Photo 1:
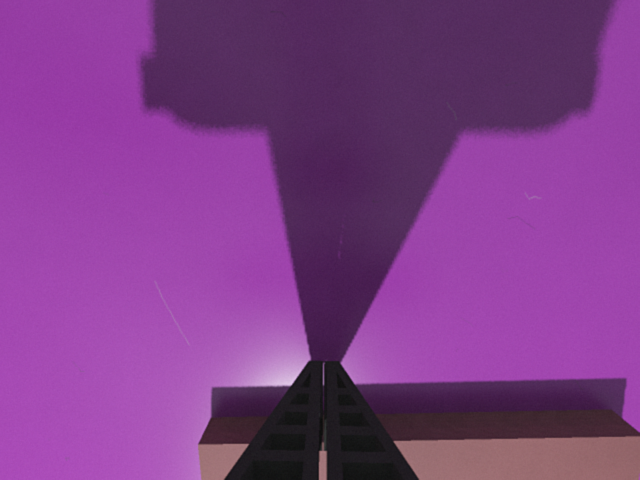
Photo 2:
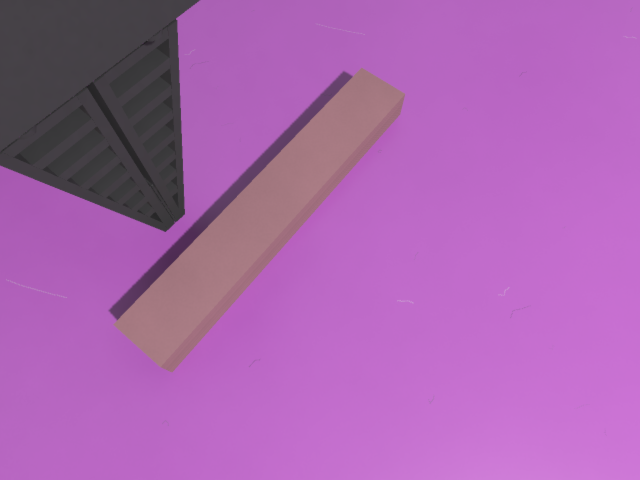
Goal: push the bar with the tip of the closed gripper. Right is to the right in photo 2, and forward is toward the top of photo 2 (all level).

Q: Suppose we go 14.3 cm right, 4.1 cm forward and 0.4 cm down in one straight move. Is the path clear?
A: No.
